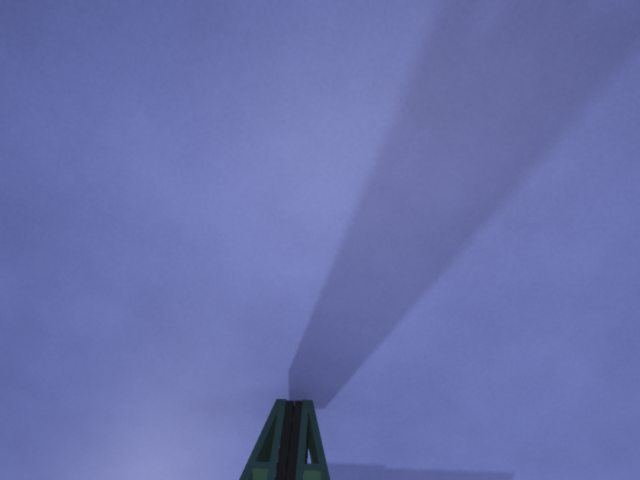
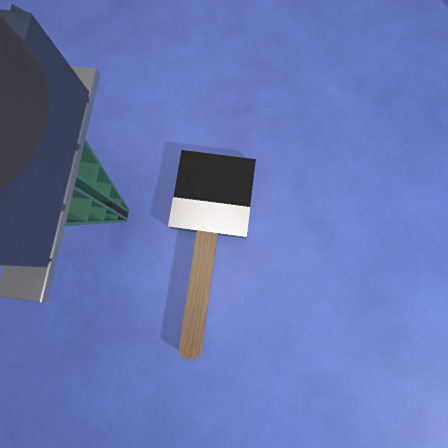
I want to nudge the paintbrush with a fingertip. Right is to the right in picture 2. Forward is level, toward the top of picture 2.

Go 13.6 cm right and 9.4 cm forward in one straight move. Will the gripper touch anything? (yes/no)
yes
